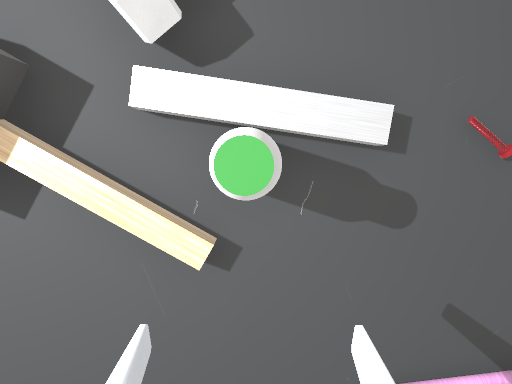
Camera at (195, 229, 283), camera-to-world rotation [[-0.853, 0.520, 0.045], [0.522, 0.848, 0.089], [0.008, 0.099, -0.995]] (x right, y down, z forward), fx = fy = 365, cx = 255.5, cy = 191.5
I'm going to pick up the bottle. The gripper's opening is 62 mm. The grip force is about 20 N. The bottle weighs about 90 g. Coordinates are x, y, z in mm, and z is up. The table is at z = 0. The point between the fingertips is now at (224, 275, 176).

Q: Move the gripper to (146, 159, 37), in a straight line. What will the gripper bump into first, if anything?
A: Nothing

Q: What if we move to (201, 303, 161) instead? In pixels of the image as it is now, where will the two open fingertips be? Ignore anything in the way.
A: (259, 345) and (436, 346)

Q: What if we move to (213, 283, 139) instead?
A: (207, 291) and (359, 292)

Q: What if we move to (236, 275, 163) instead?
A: (130, 335) and (311, 335)
